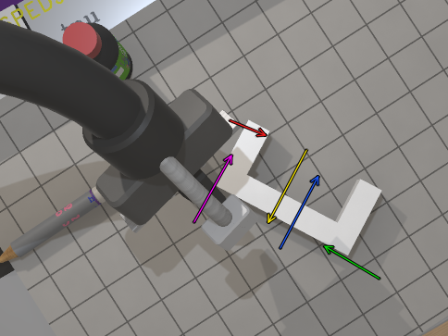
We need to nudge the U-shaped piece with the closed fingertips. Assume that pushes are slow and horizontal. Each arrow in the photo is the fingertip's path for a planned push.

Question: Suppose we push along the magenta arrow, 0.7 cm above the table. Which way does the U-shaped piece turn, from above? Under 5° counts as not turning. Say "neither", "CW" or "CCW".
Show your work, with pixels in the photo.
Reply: The push goes from [194, 222] to [231, 155].
In the photo, it goes mostly up.
The center of mass is at [292, 196].
The push's line passes left of the center of mass.
Pushing up, left of the center of mass, turns it clockwise.
Answer: CW
